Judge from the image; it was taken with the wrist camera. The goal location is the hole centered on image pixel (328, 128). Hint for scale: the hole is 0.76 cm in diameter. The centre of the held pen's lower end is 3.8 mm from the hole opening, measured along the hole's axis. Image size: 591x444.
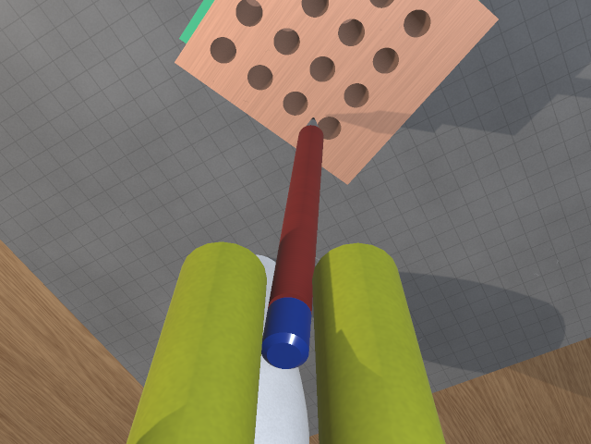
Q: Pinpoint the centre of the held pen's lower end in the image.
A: (313, 118)

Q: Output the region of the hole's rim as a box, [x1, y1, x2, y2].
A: [316, 116, 341, 139]

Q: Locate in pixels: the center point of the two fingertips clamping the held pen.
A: (289, 274)

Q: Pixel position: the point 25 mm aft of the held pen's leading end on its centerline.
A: (309, 150)

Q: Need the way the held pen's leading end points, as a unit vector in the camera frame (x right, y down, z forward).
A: [0.07, -0.49, 0.87]

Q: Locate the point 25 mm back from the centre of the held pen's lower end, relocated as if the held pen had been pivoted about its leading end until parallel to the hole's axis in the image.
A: (315, 152)

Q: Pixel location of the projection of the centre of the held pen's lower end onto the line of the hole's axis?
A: (329, 132)

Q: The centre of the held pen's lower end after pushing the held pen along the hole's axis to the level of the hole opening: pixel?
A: (313, 113)

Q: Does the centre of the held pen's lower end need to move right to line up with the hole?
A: yes

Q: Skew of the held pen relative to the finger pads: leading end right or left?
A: right

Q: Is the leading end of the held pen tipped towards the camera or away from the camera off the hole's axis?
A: away

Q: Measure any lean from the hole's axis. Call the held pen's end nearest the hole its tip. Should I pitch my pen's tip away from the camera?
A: No.

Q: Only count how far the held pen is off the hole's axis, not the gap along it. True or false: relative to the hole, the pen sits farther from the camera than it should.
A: False

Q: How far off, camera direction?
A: 5.2 mm too close to the camera.

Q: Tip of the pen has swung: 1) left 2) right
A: 2

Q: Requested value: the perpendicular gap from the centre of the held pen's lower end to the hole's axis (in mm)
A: 6.8
